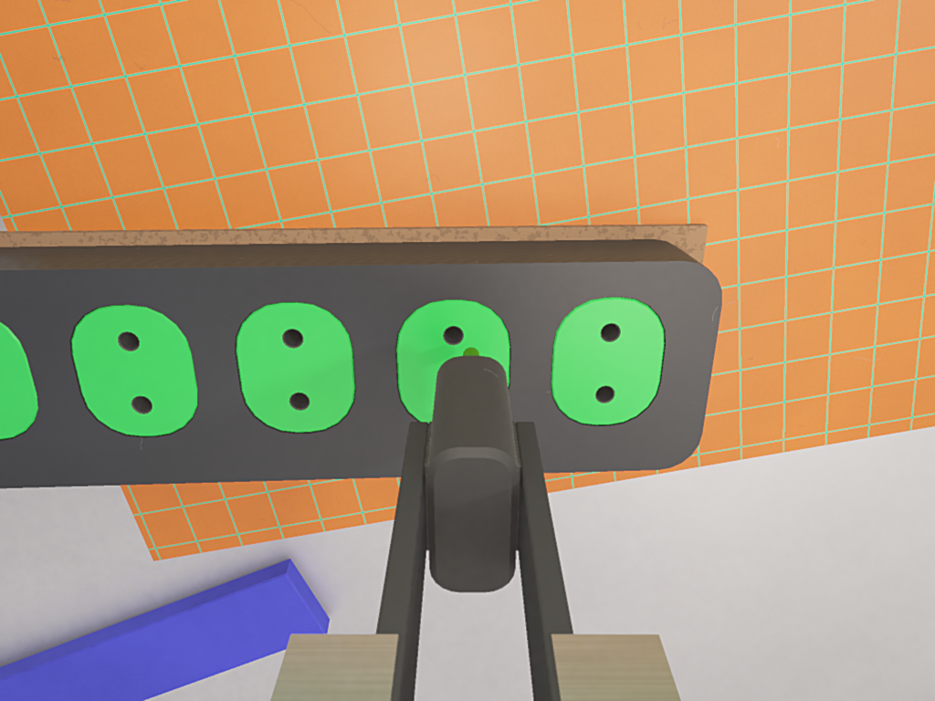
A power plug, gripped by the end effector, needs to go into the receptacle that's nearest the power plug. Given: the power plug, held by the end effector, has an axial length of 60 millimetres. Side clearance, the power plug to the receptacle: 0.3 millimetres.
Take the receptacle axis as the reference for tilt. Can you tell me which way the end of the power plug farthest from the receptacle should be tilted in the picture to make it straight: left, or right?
Right
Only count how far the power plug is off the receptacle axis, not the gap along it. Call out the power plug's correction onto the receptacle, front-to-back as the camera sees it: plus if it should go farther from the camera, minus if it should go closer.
-2.7 mm
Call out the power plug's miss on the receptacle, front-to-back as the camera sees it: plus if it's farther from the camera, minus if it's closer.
+2.7 mm
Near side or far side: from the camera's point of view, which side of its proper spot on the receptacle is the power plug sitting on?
Far side
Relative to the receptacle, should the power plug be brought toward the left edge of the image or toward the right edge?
It should be brought toward the left edge.
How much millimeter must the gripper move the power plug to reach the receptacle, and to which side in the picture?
4.2 mm to the left
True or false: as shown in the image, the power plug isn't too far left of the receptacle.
True
